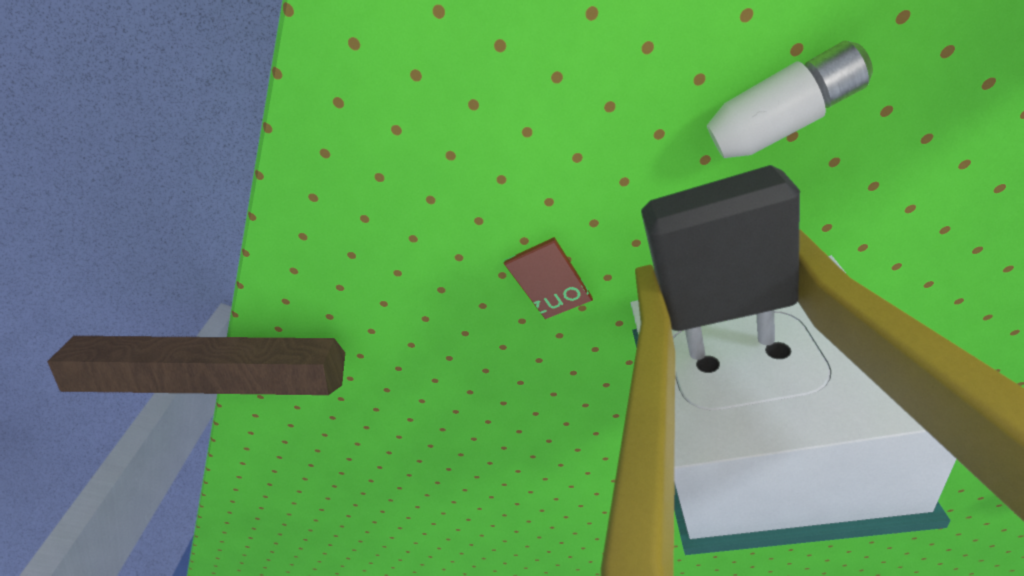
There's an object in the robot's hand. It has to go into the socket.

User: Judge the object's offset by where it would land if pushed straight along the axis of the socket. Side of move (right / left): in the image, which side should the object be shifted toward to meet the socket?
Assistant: Right
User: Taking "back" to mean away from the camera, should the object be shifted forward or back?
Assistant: forward
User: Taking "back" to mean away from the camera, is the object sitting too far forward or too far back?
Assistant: too far back
